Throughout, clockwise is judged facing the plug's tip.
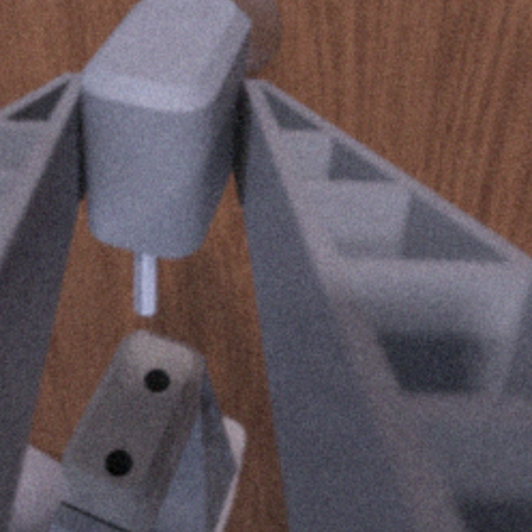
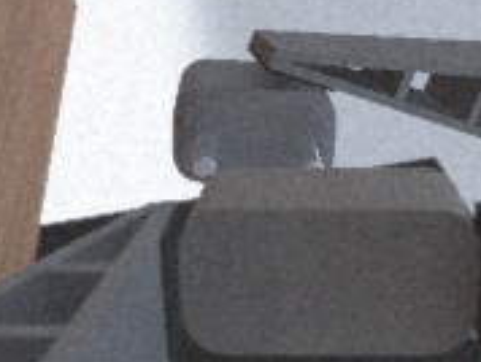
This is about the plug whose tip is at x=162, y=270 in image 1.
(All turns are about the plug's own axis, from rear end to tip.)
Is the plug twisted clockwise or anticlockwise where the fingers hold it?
anticlockwise
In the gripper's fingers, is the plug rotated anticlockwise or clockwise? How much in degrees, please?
anticlockwise, 17°
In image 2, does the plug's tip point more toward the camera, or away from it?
toward
